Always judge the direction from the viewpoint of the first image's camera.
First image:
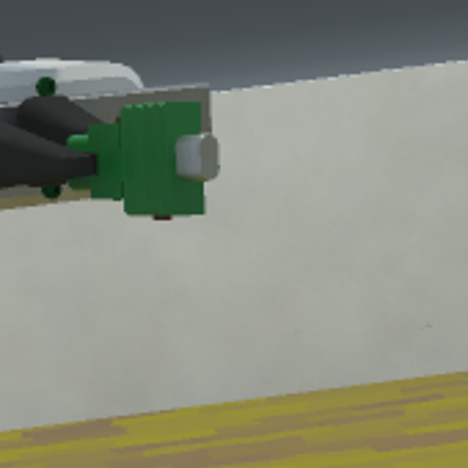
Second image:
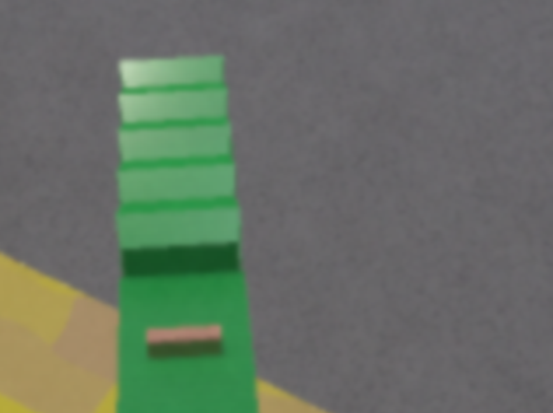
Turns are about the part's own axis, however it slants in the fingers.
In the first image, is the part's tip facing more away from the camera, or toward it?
toward
